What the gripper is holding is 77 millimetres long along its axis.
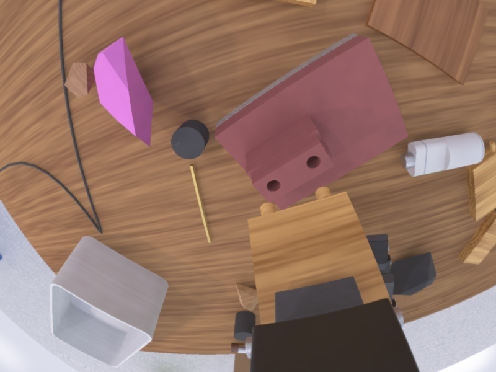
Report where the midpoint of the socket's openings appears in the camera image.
(293, 174)
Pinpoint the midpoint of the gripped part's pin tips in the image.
(294, 198)
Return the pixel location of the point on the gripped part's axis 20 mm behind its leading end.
(306, 238)
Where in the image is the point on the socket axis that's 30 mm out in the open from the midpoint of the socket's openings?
(305, 216)
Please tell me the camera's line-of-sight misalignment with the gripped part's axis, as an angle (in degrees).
51
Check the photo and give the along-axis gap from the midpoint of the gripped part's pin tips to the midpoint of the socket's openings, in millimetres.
23.6
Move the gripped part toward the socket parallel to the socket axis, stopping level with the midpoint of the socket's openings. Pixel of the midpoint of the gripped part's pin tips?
(286, 167)
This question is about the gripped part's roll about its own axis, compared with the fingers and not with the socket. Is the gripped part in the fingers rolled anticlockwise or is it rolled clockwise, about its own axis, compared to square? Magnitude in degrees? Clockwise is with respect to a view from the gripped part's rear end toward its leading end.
2 degrees anticlockwise
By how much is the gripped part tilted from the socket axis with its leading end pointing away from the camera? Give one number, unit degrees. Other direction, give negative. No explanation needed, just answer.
-9
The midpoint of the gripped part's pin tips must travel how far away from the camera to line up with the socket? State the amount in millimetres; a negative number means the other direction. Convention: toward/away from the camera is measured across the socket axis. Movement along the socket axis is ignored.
+5.6
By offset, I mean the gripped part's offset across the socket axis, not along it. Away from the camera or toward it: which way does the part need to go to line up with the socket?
away
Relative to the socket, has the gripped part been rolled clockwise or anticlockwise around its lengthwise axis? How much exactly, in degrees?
19 degrees clockwise
